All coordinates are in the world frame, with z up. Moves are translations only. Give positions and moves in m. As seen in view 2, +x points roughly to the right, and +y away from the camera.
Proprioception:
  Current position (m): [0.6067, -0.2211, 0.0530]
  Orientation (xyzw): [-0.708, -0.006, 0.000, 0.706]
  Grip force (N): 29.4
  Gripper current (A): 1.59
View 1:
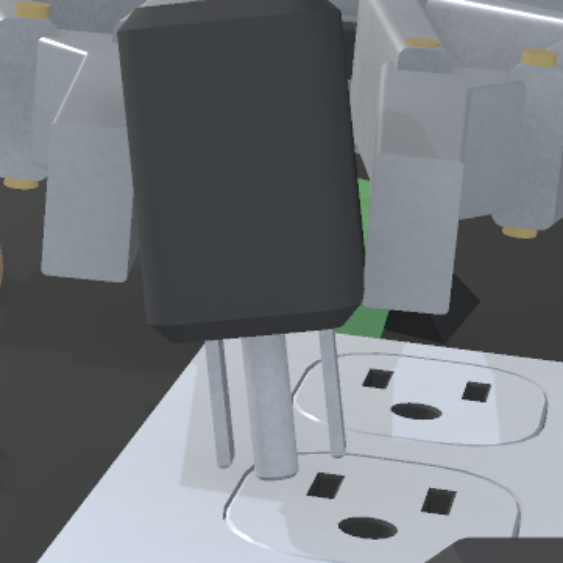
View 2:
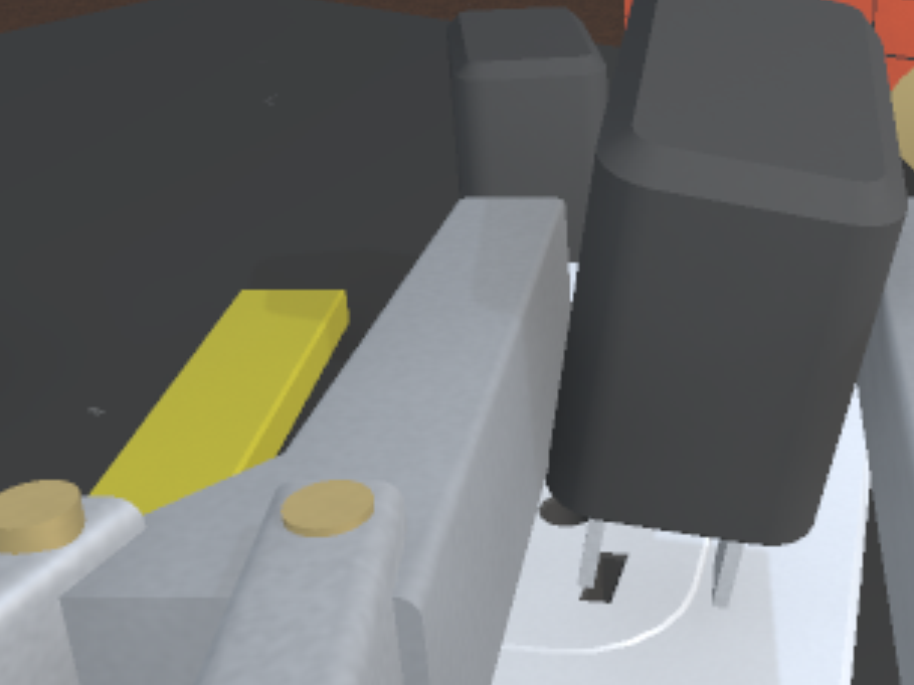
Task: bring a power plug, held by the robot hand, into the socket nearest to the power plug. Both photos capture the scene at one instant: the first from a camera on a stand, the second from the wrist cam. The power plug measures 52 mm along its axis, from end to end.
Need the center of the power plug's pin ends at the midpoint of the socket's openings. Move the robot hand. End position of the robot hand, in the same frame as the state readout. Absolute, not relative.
[0.5959, -0.2181, 0.0504]

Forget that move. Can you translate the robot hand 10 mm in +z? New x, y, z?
[0.6067, -0.2211, 0.0630]
